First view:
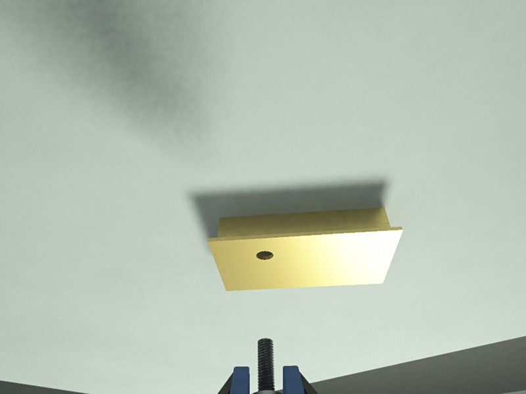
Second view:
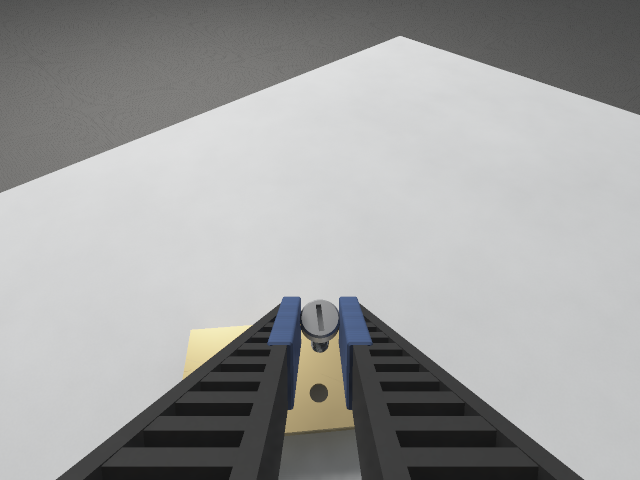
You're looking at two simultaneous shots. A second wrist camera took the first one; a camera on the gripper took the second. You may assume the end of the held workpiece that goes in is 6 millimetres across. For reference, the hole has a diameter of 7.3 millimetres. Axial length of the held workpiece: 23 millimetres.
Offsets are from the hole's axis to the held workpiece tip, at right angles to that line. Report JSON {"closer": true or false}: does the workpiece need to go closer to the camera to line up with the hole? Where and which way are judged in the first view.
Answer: {"closer": true}
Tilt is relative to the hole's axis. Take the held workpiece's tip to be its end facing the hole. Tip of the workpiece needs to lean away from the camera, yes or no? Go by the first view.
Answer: No
